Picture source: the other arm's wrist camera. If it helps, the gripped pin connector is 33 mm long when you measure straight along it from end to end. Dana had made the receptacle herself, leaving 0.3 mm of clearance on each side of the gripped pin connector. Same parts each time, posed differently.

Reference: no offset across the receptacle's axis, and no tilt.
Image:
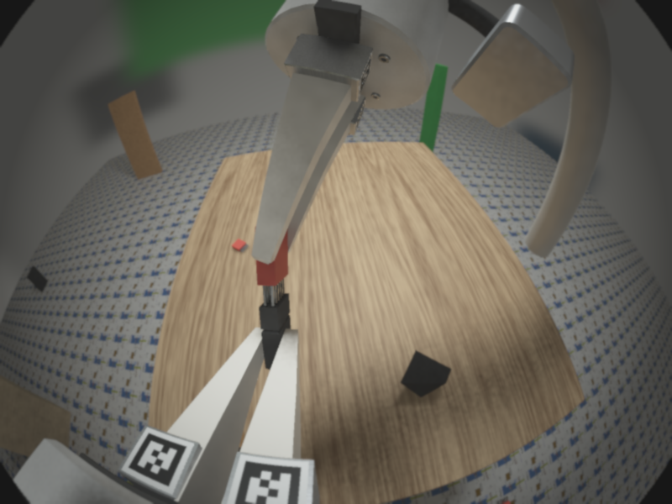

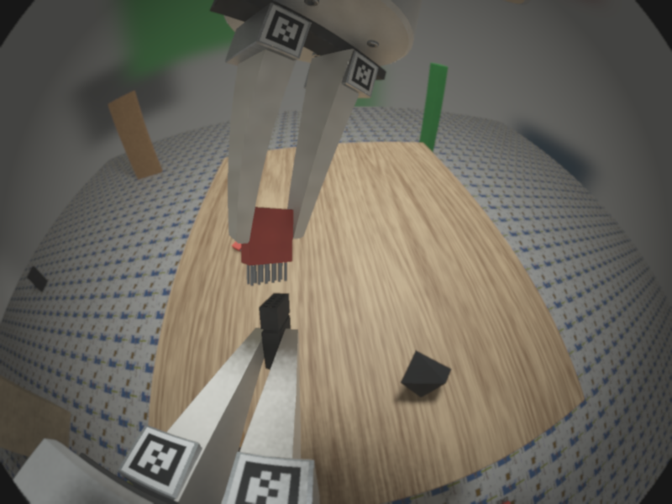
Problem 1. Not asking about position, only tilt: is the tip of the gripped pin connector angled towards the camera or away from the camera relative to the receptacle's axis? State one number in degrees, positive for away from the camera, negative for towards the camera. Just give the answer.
-1
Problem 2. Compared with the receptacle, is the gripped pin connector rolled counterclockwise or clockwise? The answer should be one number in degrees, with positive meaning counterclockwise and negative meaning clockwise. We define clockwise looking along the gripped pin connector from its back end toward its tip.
-40
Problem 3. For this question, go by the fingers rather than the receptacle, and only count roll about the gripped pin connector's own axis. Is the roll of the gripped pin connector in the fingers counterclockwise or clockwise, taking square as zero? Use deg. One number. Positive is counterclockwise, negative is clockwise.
0
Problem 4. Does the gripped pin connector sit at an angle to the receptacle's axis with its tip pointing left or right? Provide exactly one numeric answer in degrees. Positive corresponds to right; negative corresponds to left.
-2
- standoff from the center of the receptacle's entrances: 7.9 mm

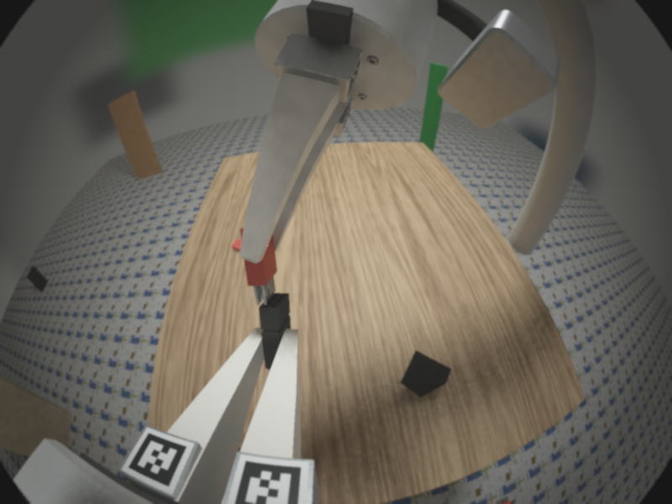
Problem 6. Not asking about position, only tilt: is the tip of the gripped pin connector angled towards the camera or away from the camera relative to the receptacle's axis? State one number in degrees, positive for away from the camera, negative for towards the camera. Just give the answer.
2
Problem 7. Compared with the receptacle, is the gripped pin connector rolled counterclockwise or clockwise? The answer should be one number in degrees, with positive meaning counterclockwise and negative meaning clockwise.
4
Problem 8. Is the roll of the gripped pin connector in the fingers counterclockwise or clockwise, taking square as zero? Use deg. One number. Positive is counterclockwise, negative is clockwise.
0
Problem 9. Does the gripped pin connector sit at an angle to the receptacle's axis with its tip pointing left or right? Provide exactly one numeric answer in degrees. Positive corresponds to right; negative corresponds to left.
5
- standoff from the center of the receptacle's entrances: 0.8 mm

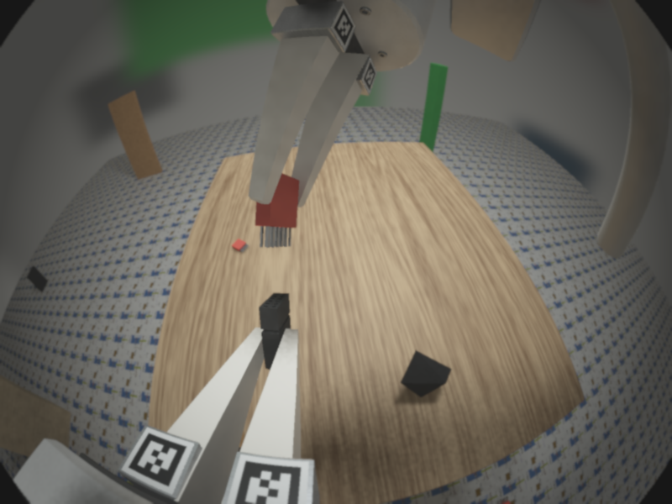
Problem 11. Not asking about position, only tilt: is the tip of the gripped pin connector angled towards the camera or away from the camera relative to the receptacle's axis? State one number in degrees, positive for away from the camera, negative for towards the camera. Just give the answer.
-2
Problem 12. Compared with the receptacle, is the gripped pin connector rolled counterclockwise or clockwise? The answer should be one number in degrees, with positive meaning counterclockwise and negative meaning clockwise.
-18
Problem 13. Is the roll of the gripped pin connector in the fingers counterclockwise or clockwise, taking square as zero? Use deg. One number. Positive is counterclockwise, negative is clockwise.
0
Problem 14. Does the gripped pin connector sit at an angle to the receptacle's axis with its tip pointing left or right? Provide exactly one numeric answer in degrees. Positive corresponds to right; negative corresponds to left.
-3
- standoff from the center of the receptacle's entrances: 23.3 mm

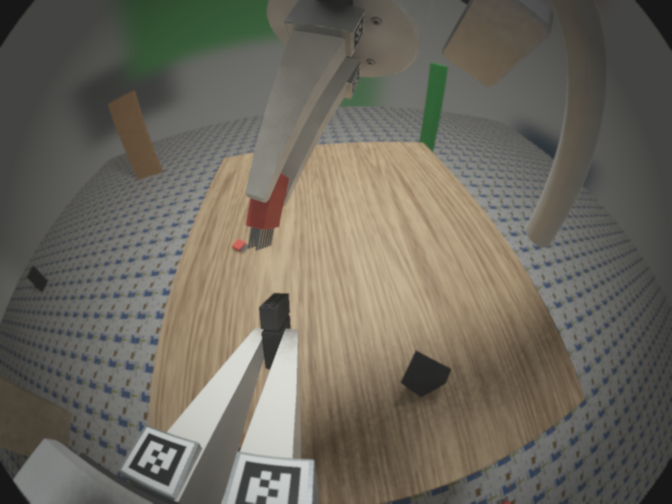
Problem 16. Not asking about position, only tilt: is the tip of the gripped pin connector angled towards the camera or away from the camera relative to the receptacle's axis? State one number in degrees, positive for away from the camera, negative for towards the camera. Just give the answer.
5
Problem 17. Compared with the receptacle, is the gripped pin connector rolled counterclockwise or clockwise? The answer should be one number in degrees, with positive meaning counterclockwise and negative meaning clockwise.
0
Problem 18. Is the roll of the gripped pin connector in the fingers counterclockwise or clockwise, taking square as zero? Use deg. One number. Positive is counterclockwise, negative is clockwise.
0
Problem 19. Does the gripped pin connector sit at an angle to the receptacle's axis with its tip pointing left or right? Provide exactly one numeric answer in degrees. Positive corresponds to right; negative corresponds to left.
-11
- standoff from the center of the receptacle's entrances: 23.8 mm

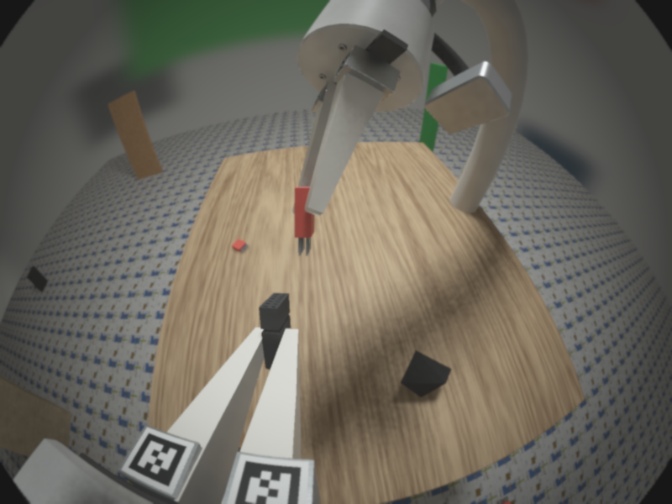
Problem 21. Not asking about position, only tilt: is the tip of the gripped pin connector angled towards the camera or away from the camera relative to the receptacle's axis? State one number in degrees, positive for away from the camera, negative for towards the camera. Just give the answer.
4
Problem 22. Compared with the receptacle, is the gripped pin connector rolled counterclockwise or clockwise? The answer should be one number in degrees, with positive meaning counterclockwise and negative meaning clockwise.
3
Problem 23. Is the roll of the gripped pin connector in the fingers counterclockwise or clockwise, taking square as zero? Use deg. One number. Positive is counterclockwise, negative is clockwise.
-20
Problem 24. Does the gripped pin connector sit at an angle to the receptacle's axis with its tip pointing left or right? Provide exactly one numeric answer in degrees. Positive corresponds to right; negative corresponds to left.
0
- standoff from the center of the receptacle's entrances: 18.9 mm

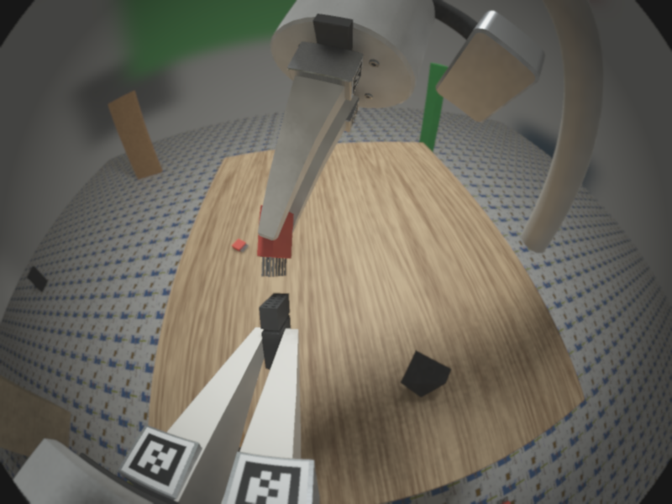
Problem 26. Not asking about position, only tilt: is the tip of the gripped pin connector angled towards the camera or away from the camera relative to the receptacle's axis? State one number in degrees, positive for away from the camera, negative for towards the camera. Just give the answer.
-9
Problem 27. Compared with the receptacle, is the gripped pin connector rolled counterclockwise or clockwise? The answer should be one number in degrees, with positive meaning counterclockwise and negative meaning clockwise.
-10
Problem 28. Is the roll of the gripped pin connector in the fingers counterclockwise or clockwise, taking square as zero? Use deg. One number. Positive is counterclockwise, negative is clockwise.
-10
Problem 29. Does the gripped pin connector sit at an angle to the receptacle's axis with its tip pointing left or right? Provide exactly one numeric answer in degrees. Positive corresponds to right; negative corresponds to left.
-4
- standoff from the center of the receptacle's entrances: 8.5 mm
